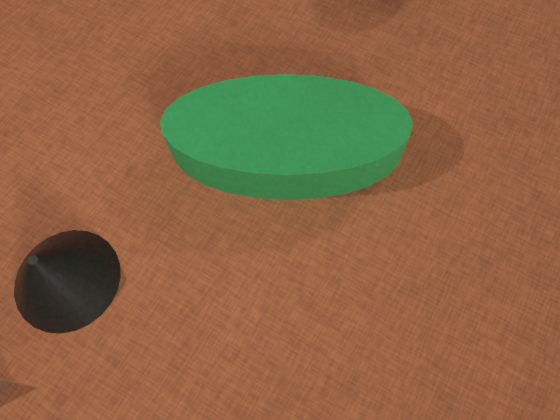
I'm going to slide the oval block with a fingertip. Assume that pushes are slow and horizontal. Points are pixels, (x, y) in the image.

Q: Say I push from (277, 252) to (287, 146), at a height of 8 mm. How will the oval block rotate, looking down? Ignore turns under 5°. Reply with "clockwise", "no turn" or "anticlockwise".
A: no turn
